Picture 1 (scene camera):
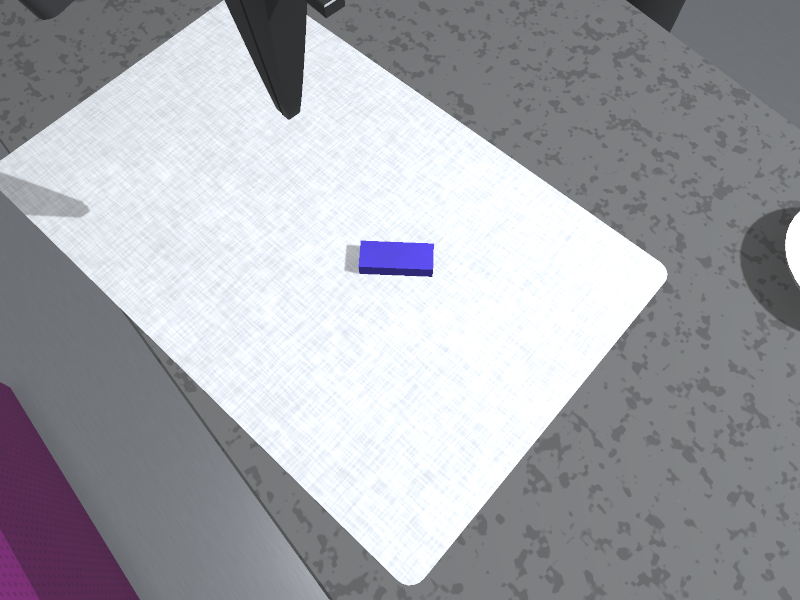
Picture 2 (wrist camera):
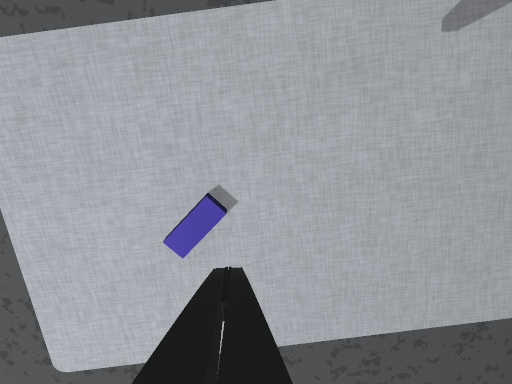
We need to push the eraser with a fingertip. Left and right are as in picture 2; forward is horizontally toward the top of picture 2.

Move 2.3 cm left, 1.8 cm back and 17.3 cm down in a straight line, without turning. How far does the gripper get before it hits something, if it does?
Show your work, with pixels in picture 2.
Path of the gripper's tip: (228, 275) to (213, 197)
Height above the table: 17.5 cm to 0.2 cm
After 16.5 cm, a finger hits the eraser at (213, 203).
Answer: About 16.5 cm
